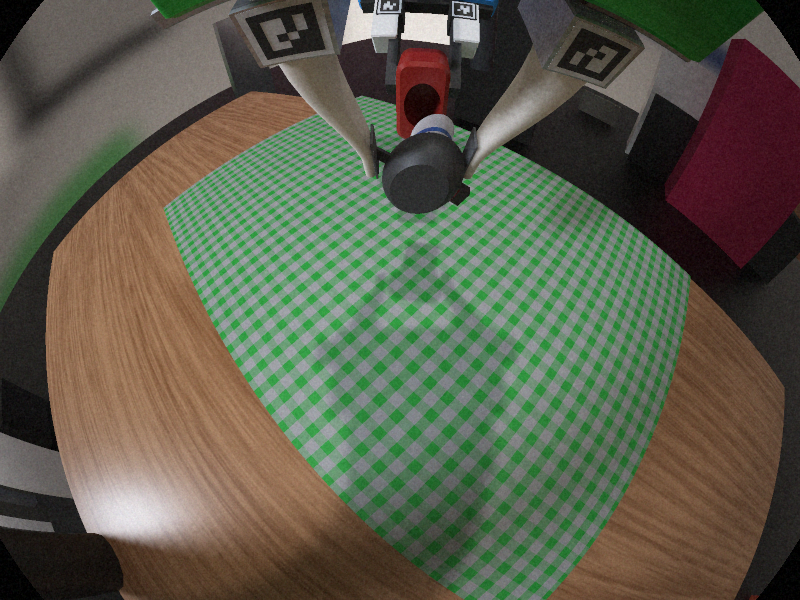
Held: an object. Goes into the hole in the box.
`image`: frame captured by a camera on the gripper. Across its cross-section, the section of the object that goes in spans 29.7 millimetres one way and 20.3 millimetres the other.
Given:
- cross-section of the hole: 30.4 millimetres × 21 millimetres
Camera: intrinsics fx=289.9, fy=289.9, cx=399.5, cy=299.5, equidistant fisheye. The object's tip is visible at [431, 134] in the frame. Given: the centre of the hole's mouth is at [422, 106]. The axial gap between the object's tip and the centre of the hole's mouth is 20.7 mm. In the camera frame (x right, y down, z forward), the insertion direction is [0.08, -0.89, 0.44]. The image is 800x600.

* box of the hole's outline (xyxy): [403, 83, 440, 128]
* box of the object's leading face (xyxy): [411, 113, 453, 153]
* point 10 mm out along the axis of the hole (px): [421, 114]
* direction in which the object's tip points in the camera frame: [0.19, -0.87, 0.45]
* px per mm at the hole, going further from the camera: 1.5
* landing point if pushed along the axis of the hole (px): [431, 117]
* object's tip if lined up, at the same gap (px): [421, 123]

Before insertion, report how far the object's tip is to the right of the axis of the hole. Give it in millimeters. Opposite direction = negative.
5.7

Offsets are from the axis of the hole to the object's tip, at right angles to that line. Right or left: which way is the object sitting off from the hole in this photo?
right

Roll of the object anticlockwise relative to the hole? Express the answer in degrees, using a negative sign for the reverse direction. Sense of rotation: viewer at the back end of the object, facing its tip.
-27

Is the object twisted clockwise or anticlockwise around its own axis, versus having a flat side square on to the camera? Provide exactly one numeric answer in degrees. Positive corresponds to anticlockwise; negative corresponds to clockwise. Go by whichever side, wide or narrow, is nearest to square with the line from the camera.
-20

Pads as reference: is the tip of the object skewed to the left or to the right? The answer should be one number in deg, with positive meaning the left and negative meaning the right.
-11

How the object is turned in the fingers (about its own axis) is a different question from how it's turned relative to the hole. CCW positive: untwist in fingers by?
+27°

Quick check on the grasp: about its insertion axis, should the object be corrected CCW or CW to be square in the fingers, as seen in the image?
CCW

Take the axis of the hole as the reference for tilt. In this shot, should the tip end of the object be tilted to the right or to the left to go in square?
It should be tilted to the left.

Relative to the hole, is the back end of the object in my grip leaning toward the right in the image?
No

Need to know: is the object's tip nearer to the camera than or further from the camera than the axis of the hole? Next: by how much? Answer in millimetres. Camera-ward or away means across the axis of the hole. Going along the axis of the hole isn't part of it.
6.9 mm further

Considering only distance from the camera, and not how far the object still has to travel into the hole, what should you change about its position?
Move it closer to the camera
